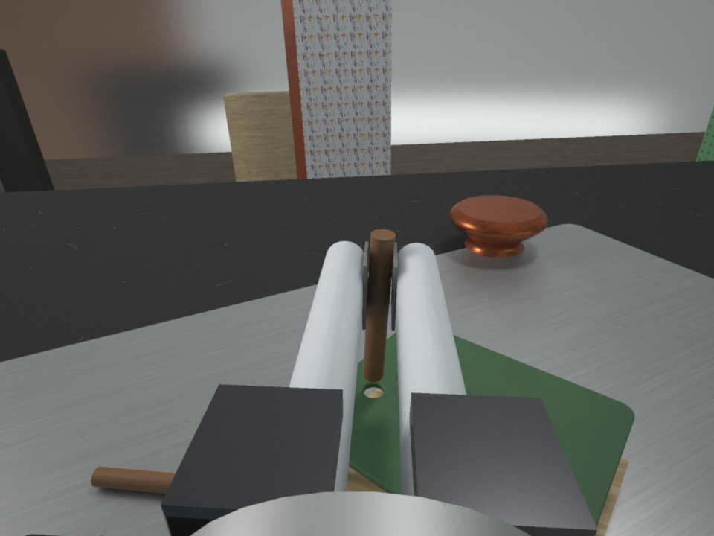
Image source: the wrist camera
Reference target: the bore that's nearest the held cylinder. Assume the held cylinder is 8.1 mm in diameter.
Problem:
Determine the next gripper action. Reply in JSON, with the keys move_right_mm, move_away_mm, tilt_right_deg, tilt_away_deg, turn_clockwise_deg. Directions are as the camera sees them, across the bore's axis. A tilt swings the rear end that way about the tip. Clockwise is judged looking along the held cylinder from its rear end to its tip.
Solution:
{"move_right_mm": 0.1, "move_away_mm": 1.2, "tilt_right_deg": -4, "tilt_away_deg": 4, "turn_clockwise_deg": 0}
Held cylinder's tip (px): (373, 374)
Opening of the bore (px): (373, 389)
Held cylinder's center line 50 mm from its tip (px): (380, 267)
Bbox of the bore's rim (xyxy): [363, 382, 383, 396]
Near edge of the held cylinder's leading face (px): (373, 382)
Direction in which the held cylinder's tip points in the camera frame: [-0.03, 0.86, 0.52]
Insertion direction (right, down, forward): [0.03, 0.89, 0.46]
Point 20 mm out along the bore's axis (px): (372, 350)
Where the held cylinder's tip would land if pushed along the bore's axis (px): (373, 391)
